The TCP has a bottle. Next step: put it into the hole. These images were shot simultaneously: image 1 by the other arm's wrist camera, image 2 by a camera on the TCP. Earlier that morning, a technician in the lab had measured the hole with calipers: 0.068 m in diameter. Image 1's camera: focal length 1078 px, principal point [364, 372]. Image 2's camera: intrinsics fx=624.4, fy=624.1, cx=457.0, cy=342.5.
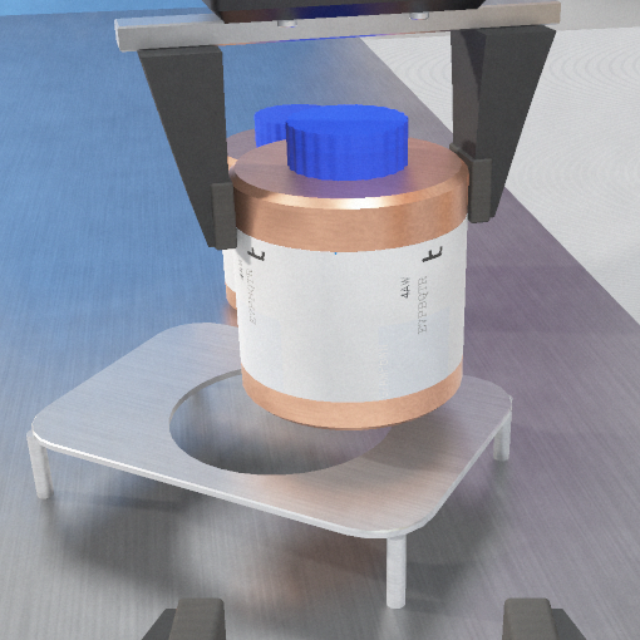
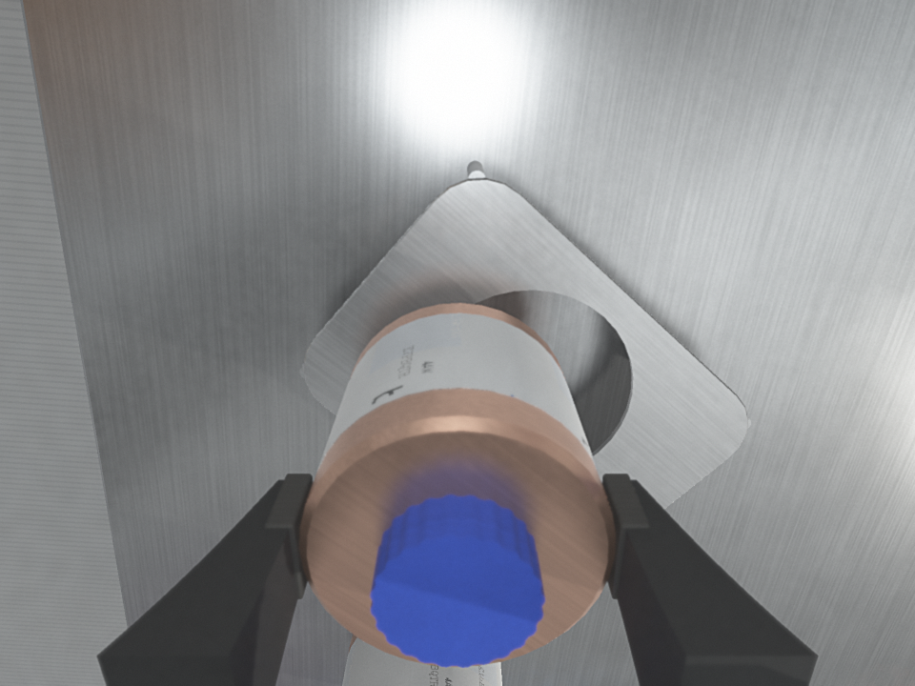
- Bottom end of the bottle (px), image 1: [352, 378]
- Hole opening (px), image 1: [282, 413]
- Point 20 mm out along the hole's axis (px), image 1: [279, 354]
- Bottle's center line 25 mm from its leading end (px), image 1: [350, 302]
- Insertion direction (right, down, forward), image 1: [0.01, 0.89, 0.46]
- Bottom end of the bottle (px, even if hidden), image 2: [457, 403]
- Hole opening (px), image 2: [525, 391]
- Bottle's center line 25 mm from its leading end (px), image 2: [457, 448]
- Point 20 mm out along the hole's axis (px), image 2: [532, 424]
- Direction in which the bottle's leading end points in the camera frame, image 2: [0.00, -0.40, 0.92]
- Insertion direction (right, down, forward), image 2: [0.00, -0.40, 0.92]
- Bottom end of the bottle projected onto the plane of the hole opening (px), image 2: [457, 388]
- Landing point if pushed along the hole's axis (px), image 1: [352, 405]
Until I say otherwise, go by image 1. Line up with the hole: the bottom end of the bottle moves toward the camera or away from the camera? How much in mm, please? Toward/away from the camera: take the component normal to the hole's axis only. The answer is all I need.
Toward, 4 mm
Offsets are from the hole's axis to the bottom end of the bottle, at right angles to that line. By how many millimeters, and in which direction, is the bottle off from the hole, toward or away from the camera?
4 mm away from the camera
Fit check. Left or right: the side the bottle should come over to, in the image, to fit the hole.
Left
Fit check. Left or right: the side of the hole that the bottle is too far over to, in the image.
Right
